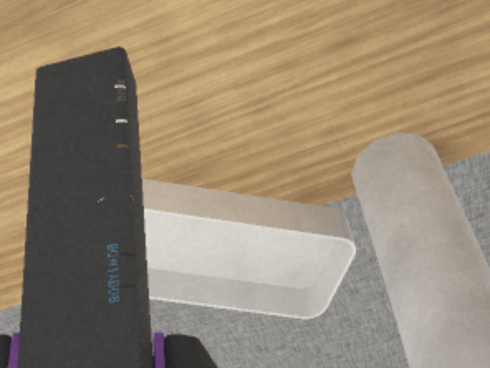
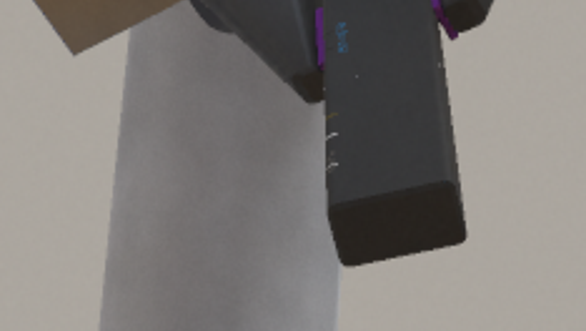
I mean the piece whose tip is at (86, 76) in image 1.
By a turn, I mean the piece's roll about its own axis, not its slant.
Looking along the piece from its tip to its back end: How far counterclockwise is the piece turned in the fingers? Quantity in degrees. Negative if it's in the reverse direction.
-15
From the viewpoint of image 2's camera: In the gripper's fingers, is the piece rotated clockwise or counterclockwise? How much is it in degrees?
15° clockwise
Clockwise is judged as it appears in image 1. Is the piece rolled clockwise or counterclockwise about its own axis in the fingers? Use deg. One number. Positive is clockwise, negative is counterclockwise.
-15
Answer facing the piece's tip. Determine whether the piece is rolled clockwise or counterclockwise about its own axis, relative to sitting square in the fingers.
clockwise
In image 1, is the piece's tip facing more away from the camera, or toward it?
away
